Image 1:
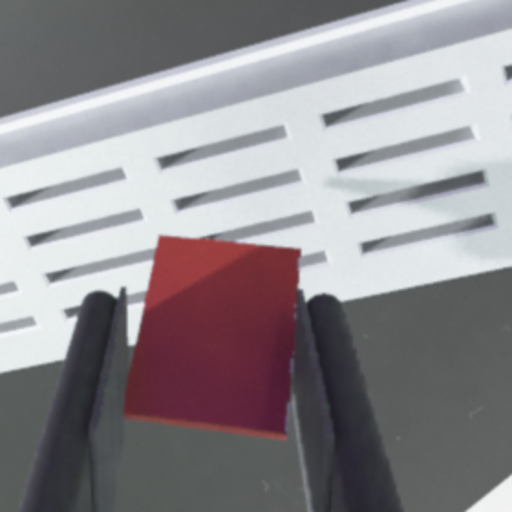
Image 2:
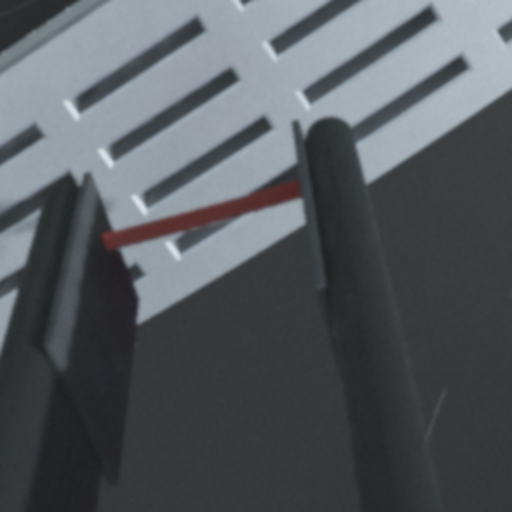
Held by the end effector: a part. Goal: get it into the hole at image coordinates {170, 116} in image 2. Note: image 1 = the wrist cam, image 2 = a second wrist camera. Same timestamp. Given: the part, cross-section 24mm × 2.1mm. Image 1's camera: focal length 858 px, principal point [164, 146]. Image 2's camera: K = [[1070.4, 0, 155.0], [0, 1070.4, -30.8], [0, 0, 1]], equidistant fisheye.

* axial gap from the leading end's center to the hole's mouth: 1.98 cm
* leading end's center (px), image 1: [229, 244]
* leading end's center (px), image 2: [211, 217]
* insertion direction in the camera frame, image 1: [0.10, -0.48, 0.87]
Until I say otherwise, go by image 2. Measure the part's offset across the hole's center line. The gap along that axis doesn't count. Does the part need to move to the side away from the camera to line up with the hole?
No
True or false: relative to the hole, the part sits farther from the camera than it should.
True
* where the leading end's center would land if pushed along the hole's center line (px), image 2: [212, 174]
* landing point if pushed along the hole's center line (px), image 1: [232, 182]
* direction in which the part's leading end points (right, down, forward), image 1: [0.17, -0.74, 0.65]
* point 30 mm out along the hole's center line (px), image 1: [250, 337]
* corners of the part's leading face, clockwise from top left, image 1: [158, 233], [302, 247], [301, 254], [159, 240]
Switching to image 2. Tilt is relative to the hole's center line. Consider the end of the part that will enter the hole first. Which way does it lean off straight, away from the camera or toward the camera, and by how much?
Away from the camera, 20.3°
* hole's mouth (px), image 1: [251, 232]
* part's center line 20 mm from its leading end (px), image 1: [213, 351]
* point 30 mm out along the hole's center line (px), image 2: [159, 174]
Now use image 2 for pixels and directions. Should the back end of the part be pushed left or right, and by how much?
Right, 2.6°
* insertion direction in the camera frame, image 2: [0.06, -0.12, 0.99]
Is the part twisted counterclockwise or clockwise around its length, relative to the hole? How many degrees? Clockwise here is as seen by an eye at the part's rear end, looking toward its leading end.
18.0° clockwise
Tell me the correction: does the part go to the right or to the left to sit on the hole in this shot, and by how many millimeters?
To the left, 7.6 millimeters
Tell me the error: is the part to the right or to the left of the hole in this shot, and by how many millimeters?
To the right, 7.6 millimeters
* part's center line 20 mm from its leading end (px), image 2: [208, 216]
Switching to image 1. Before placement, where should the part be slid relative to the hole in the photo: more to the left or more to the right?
It should be slid more to the right.
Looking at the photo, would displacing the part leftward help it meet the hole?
No
